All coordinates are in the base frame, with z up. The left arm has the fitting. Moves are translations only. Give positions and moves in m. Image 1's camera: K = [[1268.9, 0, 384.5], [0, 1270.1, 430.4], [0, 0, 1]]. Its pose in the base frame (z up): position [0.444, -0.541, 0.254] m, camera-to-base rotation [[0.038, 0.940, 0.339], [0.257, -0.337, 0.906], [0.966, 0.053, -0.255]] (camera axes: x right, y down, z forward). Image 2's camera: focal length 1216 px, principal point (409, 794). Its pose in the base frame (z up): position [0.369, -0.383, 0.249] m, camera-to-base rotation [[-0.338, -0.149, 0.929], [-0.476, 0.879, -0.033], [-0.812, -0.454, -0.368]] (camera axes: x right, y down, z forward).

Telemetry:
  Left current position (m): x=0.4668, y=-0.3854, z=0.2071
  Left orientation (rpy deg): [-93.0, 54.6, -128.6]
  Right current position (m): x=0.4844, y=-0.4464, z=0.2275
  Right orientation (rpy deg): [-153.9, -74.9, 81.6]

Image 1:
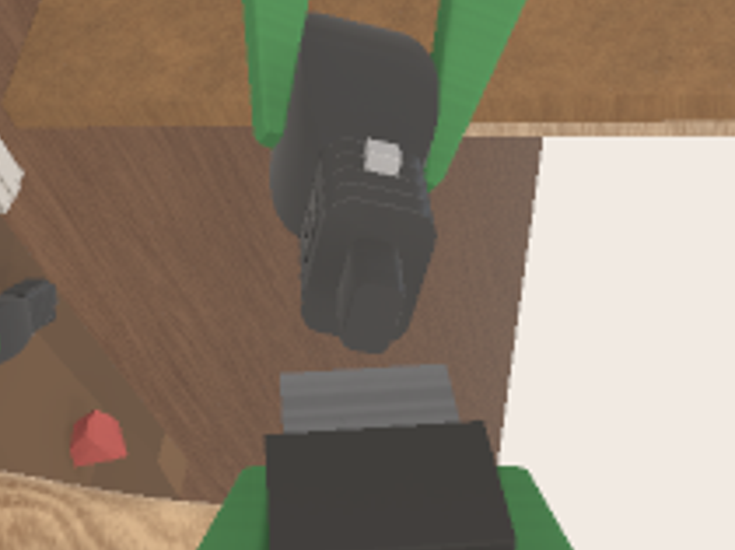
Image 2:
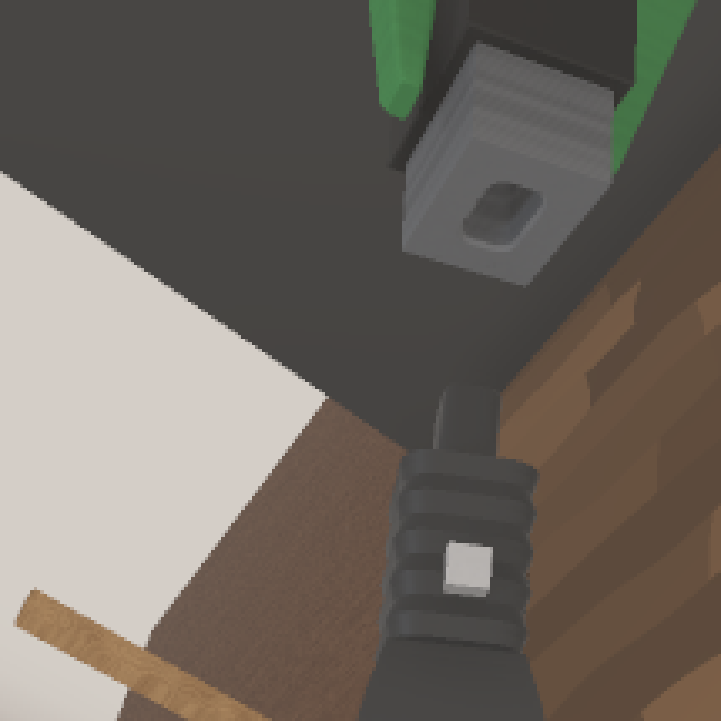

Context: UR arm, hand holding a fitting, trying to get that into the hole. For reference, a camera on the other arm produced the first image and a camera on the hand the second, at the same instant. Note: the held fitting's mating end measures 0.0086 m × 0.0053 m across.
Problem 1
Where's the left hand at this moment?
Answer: x=0.4668, y=-0.3854, z=0.2071
